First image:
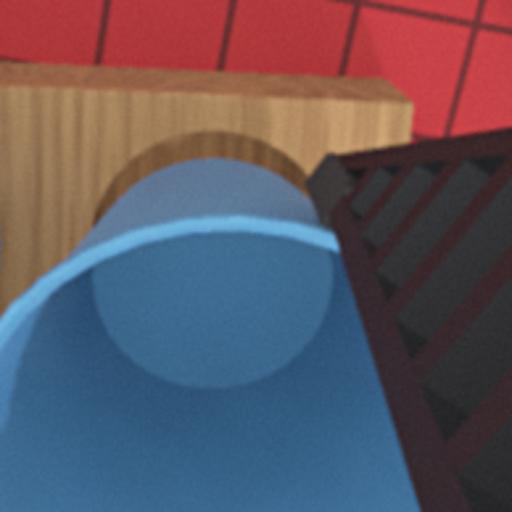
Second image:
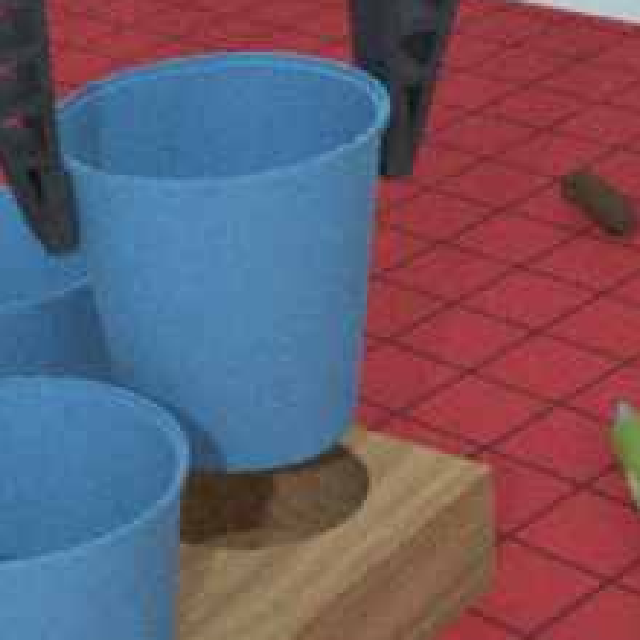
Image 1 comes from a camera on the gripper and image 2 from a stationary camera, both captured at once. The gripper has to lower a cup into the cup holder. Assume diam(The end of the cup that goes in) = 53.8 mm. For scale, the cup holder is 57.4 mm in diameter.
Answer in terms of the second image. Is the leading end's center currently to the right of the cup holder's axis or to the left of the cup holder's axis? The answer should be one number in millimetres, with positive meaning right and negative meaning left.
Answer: -0.1

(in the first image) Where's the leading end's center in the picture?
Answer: (212, 278)

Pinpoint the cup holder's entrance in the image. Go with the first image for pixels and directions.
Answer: (212, 249)

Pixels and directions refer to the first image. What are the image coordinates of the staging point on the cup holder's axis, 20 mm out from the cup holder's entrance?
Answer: (214, 280)

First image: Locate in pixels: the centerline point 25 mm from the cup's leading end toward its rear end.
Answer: (216, 326)

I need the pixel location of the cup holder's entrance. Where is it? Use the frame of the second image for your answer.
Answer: (249, 484)

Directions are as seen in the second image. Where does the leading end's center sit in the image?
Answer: (242, 414)

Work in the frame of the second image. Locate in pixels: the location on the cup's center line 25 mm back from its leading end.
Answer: (233, 321)

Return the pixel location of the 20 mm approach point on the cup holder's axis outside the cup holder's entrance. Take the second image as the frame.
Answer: (242, 412)

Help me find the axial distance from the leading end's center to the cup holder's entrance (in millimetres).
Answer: 19.4

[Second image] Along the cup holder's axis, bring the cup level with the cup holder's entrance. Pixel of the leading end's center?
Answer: (248, 484)

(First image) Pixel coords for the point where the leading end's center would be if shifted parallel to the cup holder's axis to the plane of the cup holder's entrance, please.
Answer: (210, 248)
